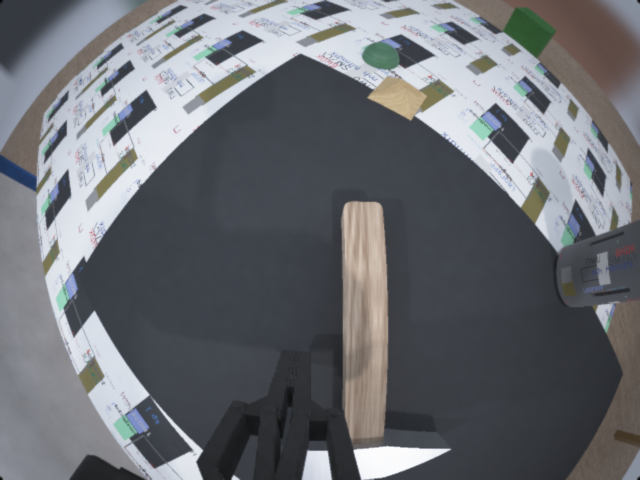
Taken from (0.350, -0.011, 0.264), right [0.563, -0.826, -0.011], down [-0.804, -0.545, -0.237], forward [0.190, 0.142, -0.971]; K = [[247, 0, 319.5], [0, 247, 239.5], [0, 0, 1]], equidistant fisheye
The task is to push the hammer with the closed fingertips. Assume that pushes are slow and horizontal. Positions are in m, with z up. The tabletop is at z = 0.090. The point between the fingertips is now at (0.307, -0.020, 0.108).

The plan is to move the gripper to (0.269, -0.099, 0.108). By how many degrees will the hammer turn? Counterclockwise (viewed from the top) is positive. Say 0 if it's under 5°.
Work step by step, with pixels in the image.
The push goes from (296, 361) to (361, 456).
In the image, it goes mostly down.
The center of mass is at (356, 445).
The push's line passes through the center of mass.
Pushing down, through the center of mass, slides it with almost no turn.
Answer: 0

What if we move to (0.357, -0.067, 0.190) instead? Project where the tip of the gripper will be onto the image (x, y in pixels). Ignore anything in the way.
(472, 367)
